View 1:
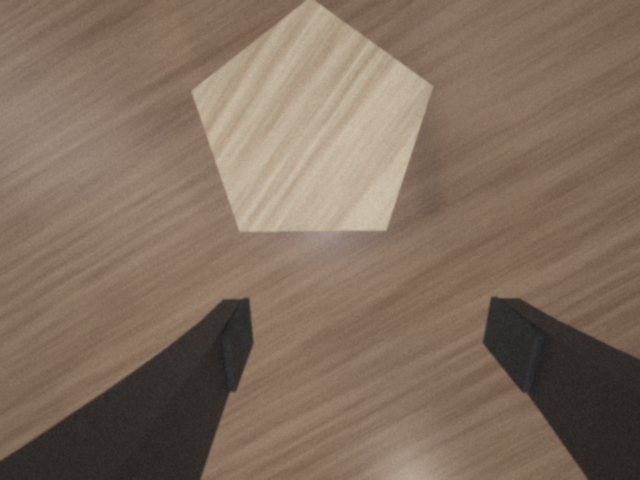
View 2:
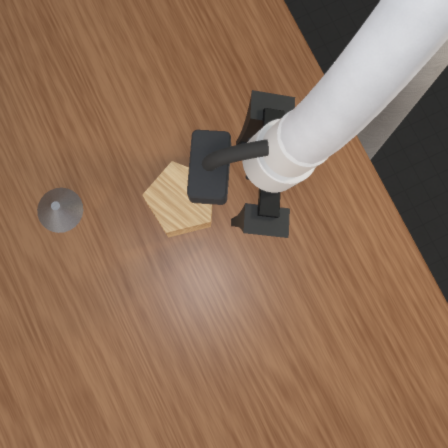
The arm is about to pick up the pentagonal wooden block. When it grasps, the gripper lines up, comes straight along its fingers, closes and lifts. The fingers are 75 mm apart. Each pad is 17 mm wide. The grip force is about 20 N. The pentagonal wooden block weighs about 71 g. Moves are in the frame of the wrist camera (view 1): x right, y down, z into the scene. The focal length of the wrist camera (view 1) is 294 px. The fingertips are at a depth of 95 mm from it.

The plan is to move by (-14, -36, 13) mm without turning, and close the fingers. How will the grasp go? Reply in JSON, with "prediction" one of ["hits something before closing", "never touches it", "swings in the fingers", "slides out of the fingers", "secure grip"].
{"prediction": "secure grip"}

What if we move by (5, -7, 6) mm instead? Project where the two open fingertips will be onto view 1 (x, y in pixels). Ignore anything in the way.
(271, 296) and (491, 295)

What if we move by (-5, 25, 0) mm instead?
(236, 396) and (469, 397)
